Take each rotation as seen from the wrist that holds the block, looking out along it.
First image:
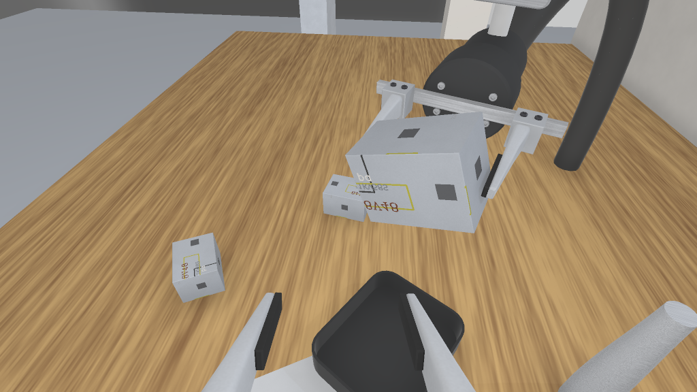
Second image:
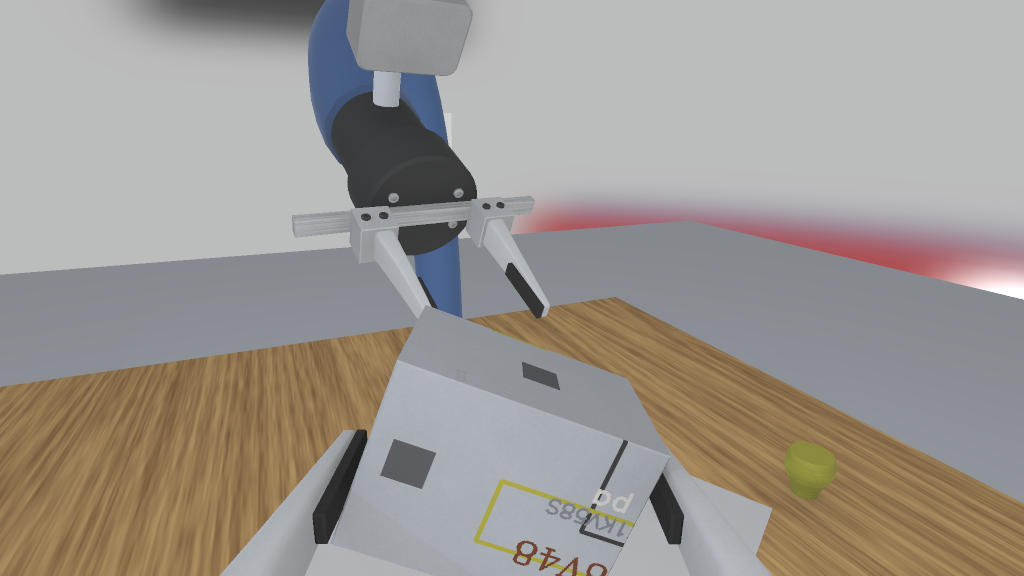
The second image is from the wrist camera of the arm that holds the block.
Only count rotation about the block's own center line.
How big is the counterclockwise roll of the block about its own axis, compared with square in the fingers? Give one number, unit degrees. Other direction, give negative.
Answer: -21
